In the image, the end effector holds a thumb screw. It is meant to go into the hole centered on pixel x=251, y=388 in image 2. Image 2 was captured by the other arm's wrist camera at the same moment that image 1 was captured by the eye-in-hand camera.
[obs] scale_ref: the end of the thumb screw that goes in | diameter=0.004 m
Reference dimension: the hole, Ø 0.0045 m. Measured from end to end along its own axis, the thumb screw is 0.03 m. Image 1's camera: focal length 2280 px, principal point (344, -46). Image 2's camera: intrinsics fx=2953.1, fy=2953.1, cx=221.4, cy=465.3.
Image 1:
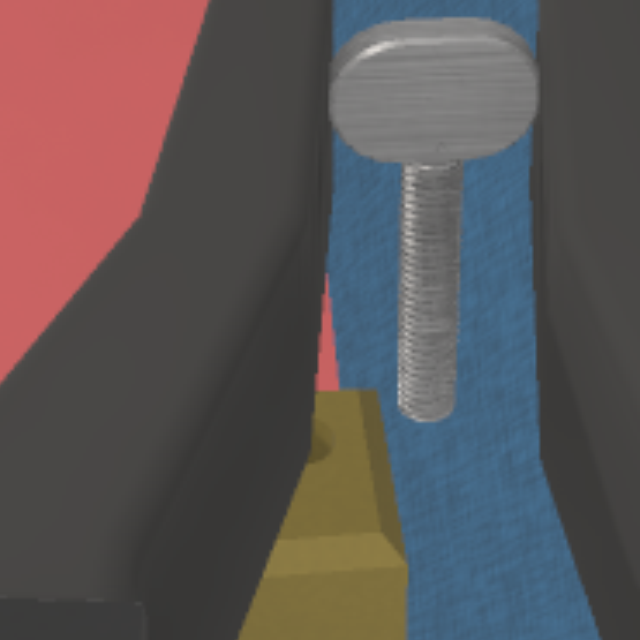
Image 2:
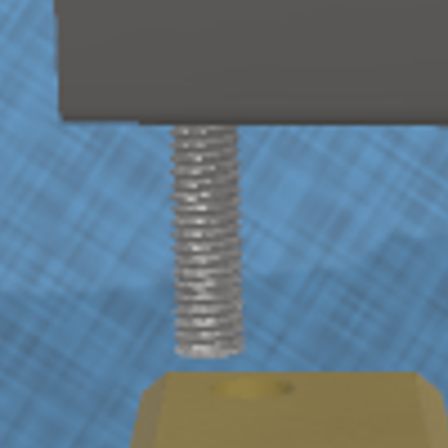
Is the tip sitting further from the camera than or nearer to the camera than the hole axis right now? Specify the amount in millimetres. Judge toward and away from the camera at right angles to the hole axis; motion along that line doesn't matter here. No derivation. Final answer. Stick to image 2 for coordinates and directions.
further, 8.6 mm
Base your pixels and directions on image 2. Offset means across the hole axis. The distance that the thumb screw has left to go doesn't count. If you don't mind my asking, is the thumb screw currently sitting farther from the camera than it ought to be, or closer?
farther
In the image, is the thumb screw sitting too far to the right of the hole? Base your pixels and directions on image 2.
No
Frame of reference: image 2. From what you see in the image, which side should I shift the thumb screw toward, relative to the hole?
The right
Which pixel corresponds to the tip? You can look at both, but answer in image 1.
(425, 403)
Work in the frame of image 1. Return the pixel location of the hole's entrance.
(301, 440)
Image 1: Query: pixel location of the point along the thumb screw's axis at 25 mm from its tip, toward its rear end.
(434, 96)
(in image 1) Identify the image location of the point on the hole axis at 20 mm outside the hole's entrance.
(298, 200)
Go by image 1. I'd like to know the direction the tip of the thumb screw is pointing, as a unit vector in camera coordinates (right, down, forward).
[0.00, 0.86, 0.51]
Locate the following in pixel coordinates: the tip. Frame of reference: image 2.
(210, 351)
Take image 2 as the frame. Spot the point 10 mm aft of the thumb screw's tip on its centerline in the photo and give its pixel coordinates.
(205, 170)
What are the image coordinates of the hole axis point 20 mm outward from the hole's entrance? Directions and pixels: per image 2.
(250, 0)
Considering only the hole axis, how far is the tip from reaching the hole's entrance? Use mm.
0.2 mm
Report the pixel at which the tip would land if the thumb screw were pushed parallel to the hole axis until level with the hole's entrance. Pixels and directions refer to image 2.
(210, 354)
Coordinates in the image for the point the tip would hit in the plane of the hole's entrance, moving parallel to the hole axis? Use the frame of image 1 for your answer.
(425, 405)
